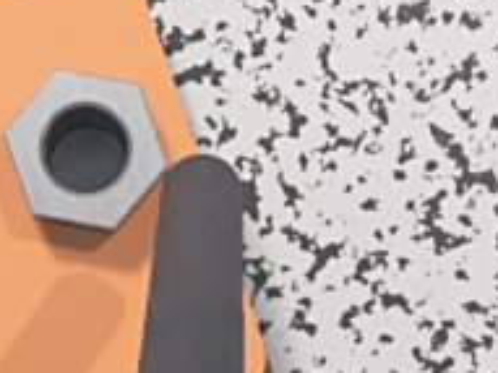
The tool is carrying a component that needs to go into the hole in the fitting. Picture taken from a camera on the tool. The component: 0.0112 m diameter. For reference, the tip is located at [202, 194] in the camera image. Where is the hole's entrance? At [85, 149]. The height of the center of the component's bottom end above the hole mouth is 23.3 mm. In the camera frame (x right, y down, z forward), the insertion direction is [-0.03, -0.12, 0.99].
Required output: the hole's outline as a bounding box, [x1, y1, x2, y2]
[42, 105, 128, 192]

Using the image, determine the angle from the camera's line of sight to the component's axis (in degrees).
17

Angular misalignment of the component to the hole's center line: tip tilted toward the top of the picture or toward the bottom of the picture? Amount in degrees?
23° up

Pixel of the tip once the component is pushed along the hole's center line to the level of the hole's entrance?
[196, 212]

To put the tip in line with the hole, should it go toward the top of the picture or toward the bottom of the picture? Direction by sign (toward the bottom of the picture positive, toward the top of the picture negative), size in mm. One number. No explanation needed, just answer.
-9.0

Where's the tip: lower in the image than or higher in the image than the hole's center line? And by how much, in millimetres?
9.0 mm lower

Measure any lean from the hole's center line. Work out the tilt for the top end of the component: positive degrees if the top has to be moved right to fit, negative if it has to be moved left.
+3°

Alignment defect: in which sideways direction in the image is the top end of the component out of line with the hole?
Left

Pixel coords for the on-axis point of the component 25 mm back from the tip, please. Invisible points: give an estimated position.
[198, 254]

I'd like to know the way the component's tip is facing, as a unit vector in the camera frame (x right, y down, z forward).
[0.02, -0.49, 0.87]

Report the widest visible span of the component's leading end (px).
83

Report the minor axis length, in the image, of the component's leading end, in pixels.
81
